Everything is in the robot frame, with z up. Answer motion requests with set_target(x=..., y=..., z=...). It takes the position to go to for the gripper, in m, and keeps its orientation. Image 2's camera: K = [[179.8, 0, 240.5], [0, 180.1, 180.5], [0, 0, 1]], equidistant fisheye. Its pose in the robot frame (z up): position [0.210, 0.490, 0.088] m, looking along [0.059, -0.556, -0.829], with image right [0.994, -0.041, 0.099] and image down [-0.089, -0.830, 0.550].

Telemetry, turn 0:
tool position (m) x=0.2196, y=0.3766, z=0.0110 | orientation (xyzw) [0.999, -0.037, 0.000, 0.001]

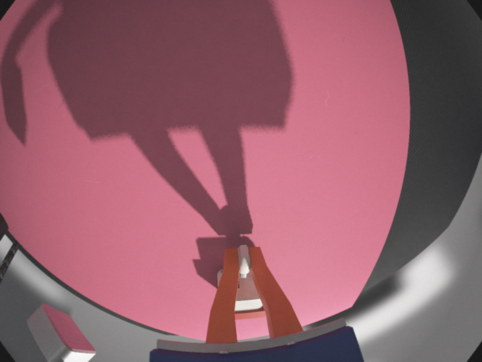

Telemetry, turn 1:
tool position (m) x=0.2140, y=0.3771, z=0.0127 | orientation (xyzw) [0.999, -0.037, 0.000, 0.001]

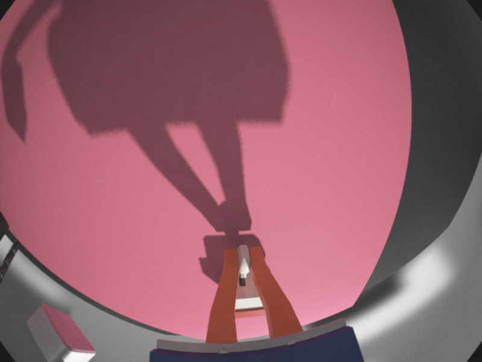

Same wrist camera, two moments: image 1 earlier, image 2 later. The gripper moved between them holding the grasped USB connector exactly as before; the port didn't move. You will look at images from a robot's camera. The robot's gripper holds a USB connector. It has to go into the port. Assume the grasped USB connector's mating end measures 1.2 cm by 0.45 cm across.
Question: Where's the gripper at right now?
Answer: x=0.2140, y=0.3771, z=0.0127
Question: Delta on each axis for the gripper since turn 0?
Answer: x=-0.0056, y=0.0005, z=0.0017
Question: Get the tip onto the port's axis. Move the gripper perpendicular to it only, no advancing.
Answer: set_target(x=0.2141, y=0.3771, z=0.0128)
